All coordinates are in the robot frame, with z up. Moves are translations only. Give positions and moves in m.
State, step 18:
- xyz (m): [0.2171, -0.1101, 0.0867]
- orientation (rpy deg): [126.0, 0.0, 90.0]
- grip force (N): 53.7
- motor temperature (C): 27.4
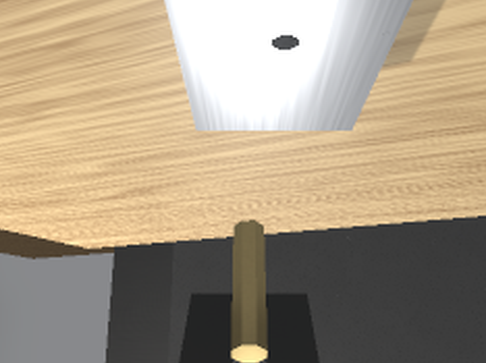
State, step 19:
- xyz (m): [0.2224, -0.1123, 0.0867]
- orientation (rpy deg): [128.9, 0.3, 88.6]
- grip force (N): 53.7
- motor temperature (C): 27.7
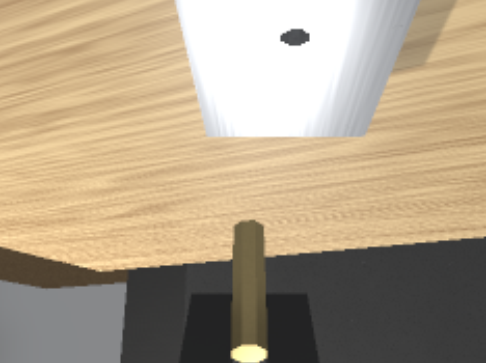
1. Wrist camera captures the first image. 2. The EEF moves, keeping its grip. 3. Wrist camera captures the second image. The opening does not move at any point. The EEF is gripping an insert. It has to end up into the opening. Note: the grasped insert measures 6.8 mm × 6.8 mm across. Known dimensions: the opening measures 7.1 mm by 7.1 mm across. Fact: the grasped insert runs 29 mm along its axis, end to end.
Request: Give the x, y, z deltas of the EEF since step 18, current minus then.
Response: [0.0053, -0.0022, 0.0000]

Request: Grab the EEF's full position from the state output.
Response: [0.2224, -0.1123, 0.0867]

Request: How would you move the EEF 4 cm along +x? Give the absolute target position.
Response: [0.2624, -0.1123, 0.0867]
